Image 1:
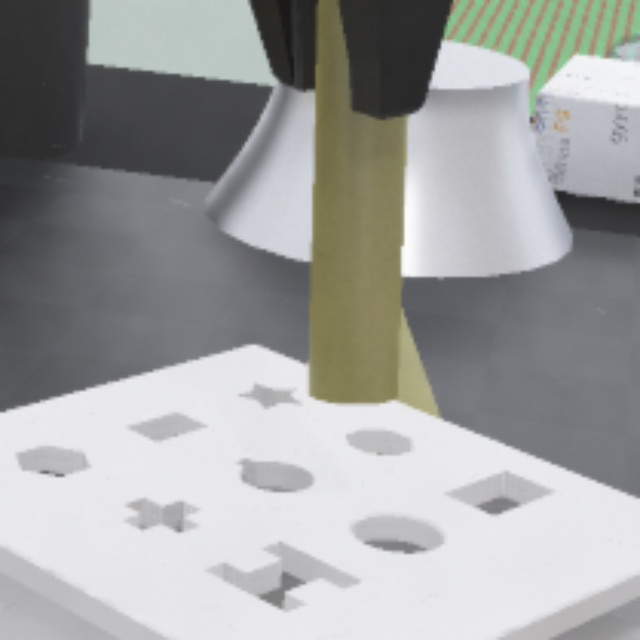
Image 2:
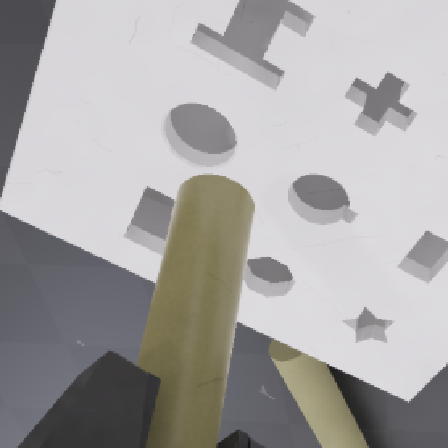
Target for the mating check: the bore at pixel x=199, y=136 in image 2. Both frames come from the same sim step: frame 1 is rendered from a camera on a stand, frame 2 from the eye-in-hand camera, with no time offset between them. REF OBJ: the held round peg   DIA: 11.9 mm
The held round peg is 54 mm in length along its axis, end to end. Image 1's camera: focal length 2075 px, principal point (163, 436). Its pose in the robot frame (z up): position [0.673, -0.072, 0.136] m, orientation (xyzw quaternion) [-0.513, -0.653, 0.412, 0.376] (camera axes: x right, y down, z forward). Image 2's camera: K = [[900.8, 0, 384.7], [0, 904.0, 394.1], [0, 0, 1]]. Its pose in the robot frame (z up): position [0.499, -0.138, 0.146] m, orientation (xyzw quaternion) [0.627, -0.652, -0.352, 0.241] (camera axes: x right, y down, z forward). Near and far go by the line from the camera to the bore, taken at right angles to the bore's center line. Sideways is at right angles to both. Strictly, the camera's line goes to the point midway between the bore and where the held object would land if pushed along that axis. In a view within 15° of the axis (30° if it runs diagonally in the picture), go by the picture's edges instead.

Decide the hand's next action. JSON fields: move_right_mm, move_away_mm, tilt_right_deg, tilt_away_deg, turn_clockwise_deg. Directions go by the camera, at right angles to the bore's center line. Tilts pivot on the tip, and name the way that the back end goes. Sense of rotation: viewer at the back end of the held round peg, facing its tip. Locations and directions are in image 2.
{"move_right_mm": -6.2, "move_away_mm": 5.1, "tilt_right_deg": -7, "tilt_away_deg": -3, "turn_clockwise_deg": 0}
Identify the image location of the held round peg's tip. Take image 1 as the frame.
(352, 394)
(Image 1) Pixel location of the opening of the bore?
(397, 532)
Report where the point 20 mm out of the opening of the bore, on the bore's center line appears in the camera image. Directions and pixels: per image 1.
(414, 393)
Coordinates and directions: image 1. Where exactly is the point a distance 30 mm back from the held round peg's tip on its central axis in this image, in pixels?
(359, 165)
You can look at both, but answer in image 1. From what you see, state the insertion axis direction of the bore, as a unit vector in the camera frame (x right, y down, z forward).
[-0.07, 0.92, 0.38]
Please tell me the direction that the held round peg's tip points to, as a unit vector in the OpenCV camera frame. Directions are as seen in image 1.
[-0.01, 0.96, 0.26]
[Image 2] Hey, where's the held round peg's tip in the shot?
(215, 203)
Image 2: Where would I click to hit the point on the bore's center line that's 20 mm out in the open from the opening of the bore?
(166, 212)
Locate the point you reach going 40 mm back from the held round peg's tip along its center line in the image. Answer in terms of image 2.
(171, 427)
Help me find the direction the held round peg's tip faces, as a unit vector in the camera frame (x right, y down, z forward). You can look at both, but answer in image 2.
[0.03, -0.83, 0.56]
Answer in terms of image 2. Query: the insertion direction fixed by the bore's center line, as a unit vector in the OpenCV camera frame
[0.13, -0.76, 0.64]
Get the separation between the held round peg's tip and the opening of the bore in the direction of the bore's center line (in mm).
19 mm
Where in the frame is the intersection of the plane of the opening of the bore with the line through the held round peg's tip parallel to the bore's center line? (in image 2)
(244, 131)
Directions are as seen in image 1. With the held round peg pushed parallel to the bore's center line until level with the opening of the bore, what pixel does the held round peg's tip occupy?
(338, 526)
